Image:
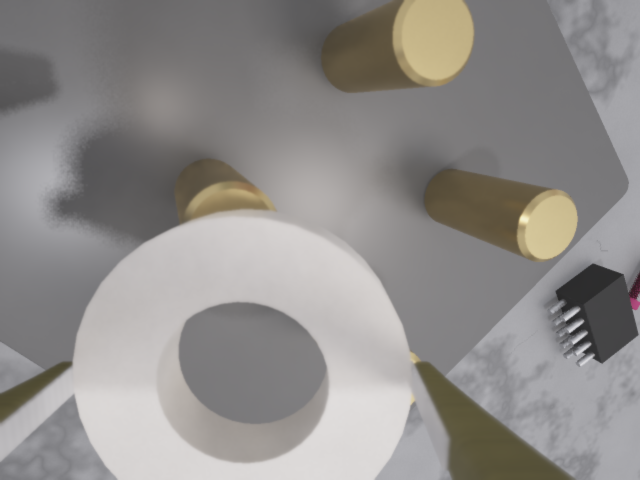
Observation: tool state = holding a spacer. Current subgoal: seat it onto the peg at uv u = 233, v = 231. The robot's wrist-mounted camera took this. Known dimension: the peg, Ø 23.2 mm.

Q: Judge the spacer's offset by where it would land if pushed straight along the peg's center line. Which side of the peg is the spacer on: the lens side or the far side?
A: the far side
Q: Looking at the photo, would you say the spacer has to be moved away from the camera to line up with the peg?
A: No
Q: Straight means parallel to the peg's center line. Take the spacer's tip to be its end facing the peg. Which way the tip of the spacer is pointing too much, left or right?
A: It points too much to the right.
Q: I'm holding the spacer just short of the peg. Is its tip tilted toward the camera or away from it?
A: Away from the camera.
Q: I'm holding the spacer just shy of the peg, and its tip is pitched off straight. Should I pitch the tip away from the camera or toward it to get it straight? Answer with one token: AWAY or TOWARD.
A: TOWARD
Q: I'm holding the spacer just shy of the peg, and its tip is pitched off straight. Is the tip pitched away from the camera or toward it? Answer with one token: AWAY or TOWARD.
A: AWAY
